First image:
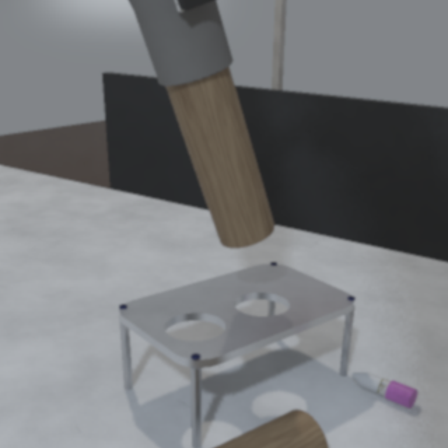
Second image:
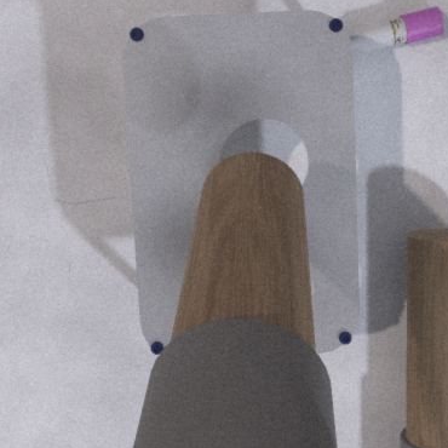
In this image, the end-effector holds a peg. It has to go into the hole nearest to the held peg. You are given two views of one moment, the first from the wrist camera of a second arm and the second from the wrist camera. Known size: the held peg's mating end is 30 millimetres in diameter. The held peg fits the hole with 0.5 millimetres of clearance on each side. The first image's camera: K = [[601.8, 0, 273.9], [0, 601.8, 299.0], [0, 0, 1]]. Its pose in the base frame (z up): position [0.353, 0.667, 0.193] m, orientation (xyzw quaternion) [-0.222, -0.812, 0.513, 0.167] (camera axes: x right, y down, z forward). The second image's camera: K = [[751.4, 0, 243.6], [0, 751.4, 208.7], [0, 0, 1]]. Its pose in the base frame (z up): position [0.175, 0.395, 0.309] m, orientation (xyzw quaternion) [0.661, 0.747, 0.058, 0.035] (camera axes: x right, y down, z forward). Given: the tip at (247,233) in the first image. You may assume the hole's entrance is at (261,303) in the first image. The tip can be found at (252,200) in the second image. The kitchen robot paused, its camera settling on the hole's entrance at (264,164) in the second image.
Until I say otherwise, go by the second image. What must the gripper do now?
Tilt the peg's tail end 4° right and 19° up in the image, pivoting on its tip. Shift the peg 0.56 cm right and 0.74 cm up in the image. Then guide it straight in.
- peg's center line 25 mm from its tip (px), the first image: (233,190)
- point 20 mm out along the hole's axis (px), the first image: (263,270)
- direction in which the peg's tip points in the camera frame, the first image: [0.25, 0.80, 0.54]
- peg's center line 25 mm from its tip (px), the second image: (249,241)
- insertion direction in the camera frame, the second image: [-0.02, -0.13, 0.99]
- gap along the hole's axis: 4.09 cm
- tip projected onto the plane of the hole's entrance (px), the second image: (248,185)
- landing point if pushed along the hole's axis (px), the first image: (245,303)
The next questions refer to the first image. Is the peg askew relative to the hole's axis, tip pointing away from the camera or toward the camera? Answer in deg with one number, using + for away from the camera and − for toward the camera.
9
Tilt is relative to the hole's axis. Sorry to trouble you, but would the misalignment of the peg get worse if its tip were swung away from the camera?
Yes
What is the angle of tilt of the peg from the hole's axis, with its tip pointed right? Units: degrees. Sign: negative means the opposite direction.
17
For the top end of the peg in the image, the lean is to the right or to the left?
left
